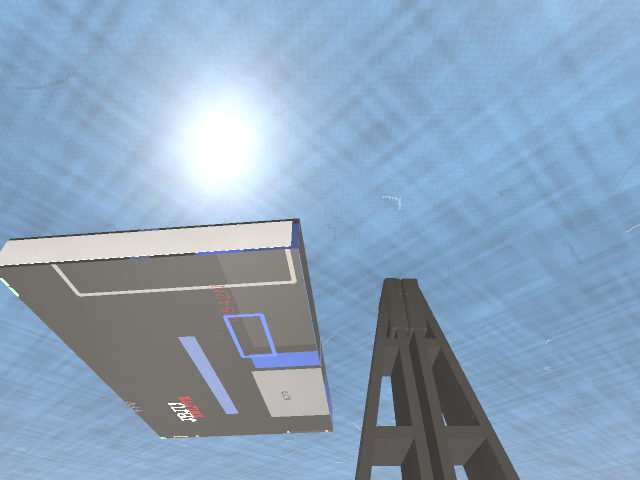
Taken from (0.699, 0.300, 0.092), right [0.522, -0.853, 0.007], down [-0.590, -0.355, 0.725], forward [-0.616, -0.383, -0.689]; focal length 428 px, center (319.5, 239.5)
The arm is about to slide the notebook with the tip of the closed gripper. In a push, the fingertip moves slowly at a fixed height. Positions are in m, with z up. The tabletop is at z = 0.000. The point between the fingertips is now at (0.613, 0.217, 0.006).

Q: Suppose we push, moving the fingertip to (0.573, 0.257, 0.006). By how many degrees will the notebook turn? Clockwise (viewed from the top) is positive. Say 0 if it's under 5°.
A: -13

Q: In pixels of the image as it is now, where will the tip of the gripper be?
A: (238, 317)
